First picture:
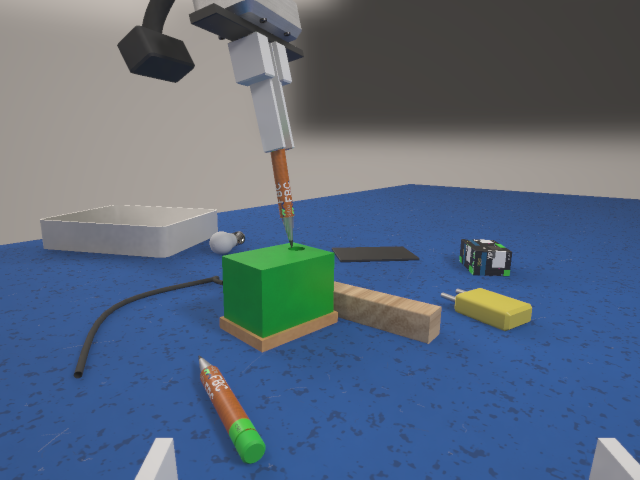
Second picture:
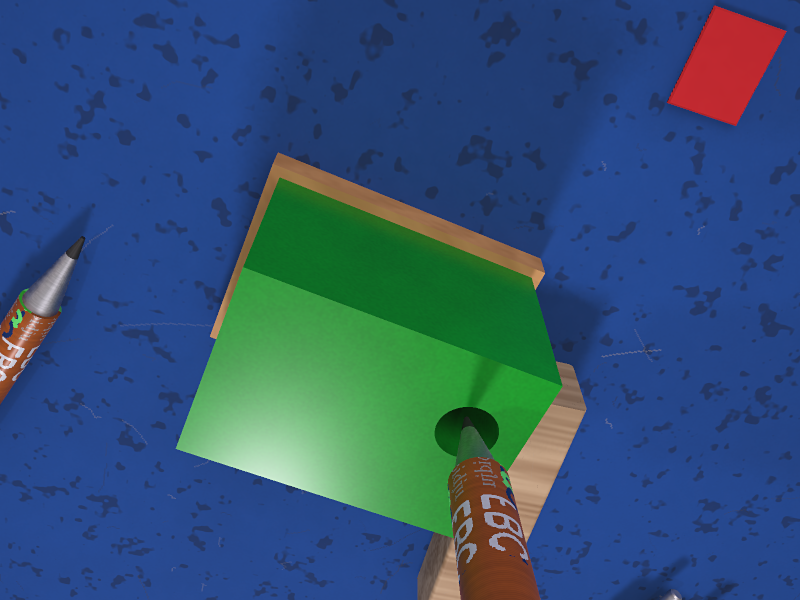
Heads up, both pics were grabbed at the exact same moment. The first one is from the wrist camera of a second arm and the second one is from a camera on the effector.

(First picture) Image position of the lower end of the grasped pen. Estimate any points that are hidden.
(291,247)
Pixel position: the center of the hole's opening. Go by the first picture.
(296,248)
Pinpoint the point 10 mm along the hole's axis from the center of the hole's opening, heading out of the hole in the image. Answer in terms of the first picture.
(296,235)
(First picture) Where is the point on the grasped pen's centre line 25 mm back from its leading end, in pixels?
(287,214)
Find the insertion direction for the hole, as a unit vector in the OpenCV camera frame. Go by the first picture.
[-0.01, 0.98, 0.22]
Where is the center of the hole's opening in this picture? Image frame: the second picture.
(466,432)
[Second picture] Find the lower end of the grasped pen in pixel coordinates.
(466,419)
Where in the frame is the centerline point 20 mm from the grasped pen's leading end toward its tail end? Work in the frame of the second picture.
(476,474)
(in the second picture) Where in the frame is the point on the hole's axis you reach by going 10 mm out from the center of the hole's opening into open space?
(470,466)
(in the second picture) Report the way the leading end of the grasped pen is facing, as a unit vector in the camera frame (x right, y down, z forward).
[-0.01, -0.34, 0.94]
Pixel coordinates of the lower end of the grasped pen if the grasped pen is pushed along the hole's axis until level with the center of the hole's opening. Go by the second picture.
(466,418)
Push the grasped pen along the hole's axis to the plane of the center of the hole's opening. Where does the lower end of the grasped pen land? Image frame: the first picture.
(291,248)
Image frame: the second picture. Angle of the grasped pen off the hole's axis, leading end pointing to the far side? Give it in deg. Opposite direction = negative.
10
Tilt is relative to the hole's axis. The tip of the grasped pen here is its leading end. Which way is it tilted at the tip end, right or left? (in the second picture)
left
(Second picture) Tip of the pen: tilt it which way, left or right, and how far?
2° to the right
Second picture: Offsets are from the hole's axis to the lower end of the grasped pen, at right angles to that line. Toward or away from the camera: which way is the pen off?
Toward the camera
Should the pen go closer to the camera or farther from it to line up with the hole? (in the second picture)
Farther
